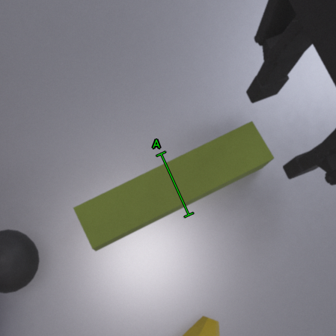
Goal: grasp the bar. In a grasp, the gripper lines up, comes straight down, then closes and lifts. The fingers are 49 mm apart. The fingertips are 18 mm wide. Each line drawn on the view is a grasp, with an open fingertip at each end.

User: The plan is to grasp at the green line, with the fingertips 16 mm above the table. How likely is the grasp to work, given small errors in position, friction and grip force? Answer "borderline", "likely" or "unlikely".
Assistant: likely
